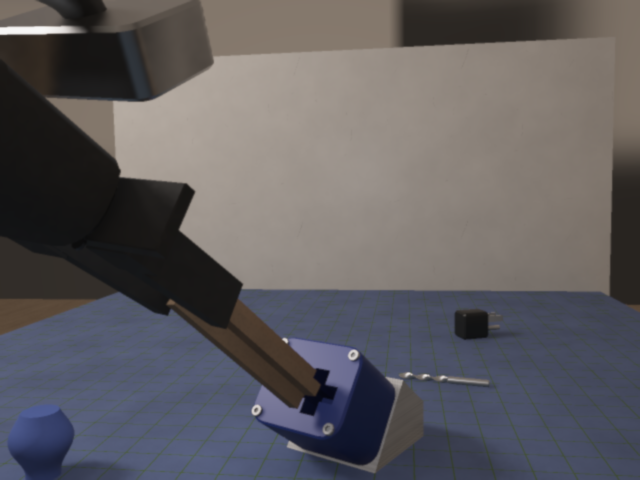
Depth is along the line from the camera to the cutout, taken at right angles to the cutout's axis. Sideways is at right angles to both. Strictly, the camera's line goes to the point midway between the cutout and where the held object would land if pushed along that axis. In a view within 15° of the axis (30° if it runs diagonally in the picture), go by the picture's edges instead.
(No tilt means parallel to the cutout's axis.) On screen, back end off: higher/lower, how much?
Higher, 3°
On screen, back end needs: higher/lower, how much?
Lower, 3°
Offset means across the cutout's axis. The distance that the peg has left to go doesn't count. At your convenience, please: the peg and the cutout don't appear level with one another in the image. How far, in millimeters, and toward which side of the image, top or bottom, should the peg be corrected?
Toward the top, 2.7 mm
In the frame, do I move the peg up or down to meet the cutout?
up
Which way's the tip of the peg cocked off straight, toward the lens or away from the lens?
Toward
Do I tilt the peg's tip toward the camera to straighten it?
No.
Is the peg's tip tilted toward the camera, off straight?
Yes.
